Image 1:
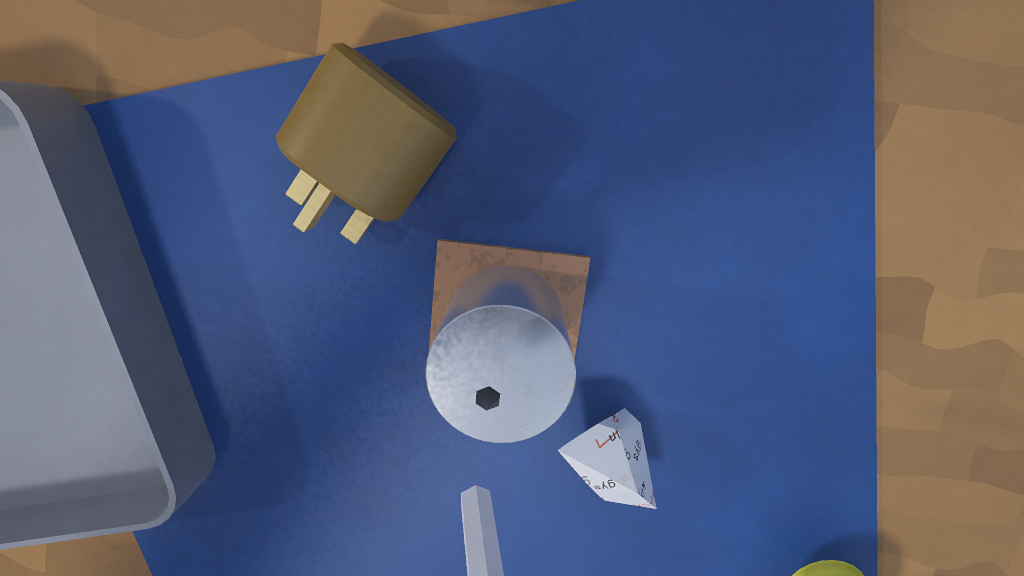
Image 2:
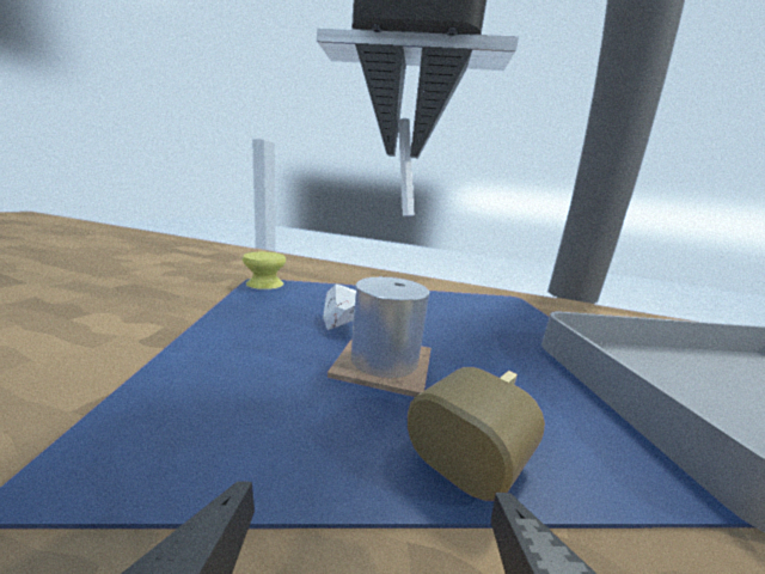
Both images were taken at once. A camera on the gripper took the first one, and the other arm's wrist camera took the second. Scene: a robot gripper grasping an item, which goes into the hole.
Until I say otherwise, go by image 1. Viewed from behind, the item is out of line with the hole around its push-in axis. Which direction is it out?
Counterclockwise
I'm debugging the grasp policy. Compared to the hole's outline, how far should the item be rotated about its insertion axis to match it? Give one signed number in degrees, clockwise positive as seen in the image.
4.6°
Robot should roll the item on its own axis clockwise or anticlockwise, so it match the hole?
clockwise
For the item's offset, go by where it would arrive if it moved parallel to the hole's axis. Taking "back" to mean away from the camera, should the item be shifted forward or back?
forward
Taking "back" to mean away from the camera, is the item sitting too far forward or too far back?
too far back
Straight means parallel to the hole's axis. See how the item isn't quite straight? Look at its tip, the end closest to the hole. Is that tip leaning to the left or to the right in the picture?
Left
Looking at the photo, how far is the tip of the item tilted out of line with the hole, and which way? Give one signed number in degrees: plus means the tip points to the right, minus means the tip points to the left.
-11.0°
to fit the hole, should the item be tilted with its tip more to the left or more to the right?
right
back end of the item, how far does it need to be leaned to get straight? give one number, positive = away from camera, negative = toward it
-5.7°
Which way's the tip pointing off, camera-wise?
Toward the camera.
